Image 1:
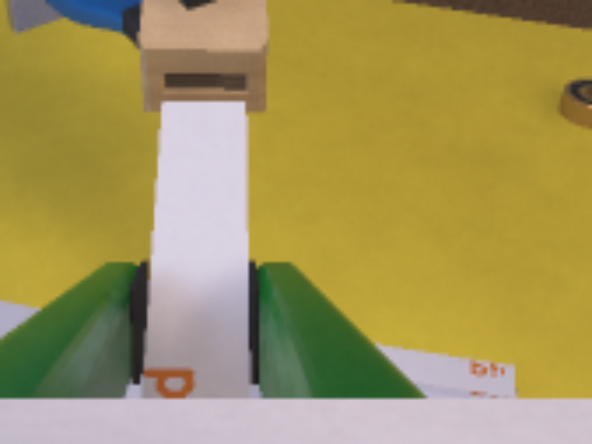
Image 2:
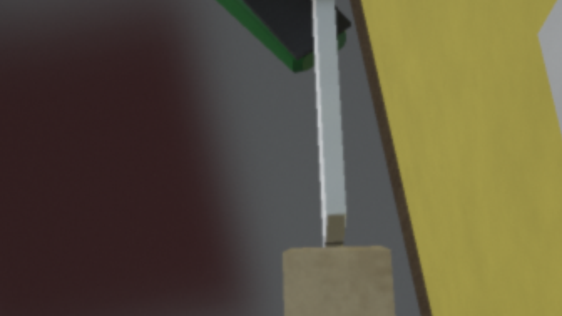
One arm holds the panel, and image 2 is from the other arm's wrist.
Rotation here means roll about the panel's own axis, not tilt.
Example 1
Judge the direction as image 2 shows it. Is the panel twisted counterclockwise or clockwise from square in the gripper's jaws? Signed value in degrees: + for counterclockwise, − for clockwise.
0
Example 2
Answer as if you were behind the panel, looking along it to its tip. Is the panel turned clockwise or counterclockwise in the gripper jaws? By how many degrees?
0°
